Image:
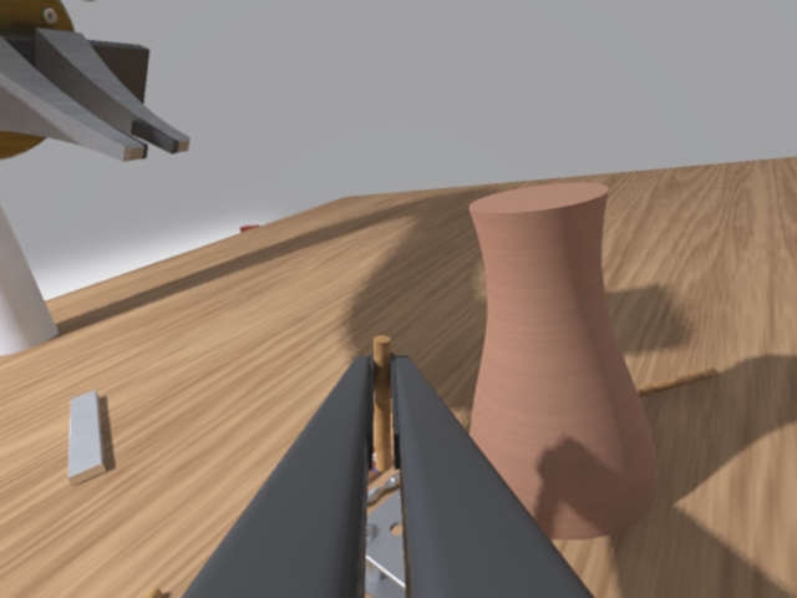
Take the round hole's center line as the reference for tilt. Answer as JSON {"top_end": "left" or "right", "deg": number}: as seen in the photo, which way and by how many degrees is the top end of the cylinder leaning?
{"top_end": "right", "deg": 9.8}
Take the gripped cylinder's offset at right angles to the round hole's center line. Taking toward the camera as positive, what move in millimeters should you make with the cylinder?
-4.7 mm
